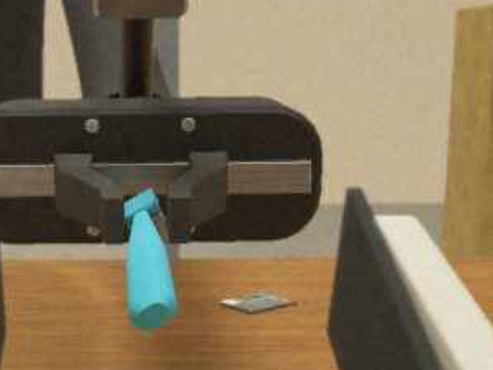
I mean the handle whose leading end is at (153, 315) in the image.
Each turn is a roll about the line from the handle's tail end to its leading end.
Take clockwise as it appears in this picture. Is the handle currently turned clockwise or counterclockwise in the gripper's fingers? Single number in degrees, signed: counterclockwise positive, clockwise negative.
30
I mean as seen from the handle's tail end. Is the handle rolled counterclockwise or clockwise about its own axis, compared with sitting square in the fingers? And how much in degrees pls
Clockwise, 30 deg
